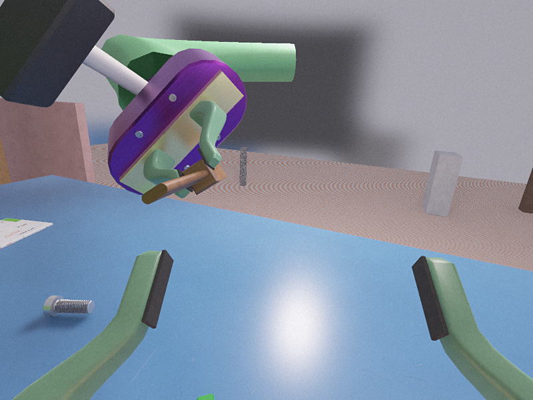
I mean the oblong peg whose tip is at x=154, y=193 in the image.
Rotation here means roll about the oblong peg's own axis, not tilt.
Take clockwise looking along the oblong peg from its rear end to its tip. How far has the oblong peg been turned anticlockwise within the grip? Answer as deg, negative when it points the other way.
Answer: 12
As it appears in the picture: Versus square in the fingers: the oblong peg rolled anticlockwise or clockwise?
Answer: Clockwise
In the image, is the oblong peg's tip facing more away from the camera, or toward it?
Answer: Toward
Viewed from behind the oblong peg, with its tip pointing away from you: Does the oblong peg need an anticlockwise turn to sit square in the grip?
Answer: No
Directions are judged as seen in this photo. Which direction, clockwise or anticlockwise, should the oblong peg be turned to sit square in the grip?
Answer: Anticlockwise
